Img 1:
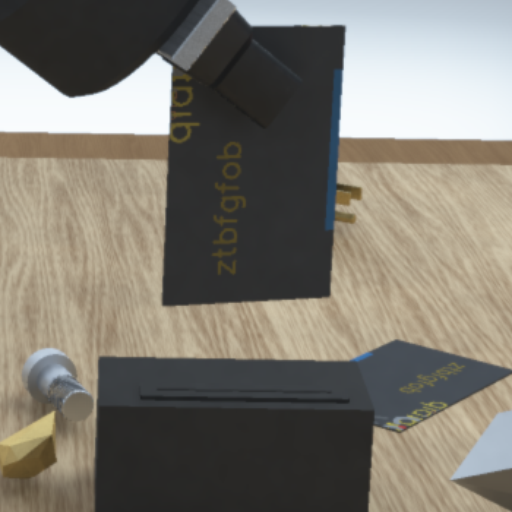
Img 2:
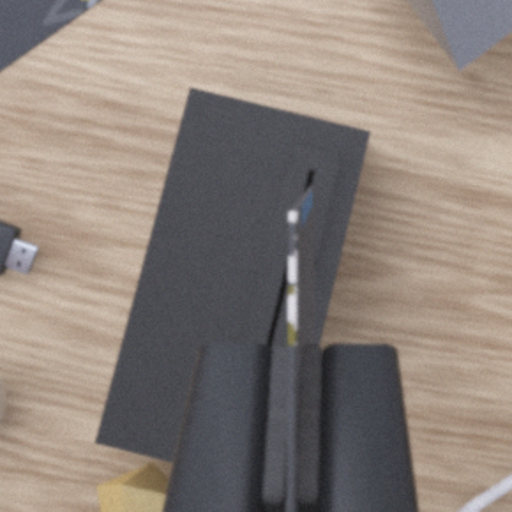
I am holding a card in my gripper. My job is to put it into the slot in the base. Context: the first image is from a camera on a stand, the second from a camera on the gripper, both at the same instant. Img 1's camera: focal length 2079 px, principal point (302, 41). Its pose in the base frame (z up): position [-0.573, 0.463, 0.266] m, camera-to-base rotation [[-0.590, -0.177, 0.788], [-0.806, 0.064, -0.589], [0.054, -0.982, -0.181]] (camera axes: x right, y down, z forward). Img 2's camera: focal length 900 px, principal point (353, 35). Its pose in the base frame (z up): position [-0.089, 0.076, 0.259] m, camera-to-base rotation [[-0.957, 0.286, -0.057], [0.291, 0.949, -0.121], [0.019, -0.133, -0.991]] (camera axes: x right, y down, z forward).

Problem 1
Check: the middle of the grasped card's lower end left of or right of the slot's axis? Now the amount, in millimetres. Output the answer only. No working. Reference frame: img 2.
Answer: Right, 7 mm
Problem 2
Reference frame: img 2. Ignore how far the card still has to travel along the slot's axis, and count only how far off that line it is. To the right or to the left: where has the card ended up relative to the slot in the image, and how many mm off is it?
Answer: To the right, 7 mm
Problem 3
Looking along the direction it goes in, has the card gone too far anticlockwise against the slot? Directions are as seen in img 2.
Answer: Yes
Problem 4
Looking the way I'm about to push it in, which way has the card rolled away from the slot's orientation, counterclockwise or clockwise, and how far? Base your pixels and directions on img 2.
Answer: Counterclockwise, 14°.
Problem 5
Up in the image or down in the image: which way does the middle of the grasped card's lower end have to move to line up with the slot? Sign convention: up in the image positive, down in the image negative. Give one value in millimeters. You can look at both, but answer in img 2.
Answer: 3
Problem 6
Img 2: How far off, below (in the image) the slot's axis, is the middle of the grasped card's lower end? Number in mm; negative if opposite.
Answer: 3
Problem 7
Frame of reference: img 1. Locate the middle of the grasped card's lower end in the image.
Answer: (246, 301)
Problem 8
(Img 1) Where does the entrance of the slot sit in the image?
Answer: (244, 390)
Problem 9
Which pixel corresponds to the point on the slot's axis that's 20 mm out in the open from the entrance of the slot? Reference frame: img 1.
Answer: (247, 329)
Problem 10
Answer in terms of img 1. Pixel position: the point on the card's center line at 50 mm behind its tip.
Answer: (255, 142)
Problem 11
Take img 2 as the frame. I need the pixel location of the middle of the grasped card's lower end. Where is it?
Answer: (312, 321)
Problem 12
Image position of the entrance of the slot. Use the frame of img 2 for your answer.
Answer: (284, 283)
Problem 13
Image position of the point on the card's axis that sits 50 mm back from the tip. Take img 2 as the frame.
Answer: (303, 384)
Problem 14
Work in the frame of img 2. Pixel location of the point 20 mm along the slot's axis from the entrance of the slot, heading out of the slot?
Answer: (279, 297)
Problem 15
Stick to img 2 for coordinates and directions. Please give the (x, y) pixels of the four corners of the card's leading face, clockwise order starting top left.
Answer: (310, 192), (314, 192), (313, 456), (309, 456)
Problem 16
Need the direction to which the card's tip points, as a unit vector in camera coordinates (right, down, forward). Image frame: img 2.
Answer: [-0.02, 0.13, 0.99]
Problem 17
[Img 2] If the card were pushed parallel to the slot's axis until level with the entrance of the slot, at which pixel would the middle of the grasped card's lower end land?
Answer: (315, 297)
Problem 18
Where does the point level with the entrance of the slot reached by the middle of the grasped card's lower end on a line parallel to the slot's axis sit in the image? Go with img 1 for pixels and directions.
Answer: (241, 399)
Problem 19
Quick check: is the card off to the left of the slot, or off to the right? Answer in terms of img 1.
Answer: It's off to the left.
